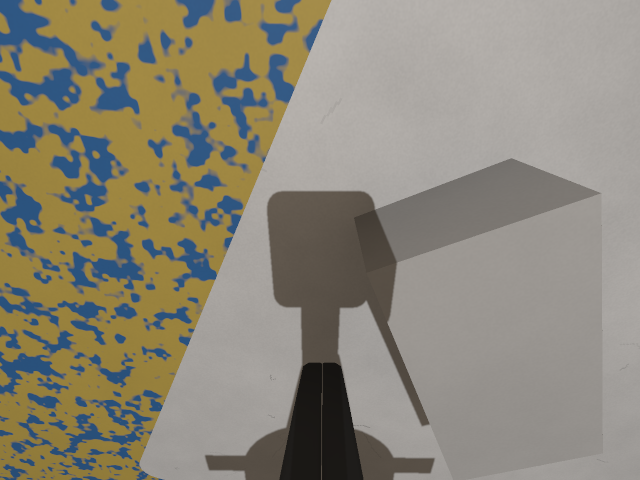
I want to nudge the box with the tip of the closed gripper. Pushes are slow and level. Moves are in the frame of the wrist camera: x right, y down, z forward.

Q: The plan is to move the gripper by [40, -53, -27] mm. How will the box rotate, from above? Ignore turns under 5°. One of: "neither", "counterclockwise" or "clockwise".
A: clockwise

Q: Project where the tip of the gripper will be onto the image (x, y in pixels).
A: [460, 225]

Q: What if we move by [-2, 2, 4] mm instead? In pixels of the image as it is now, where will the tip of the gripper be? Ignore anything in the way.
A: [316, 367]
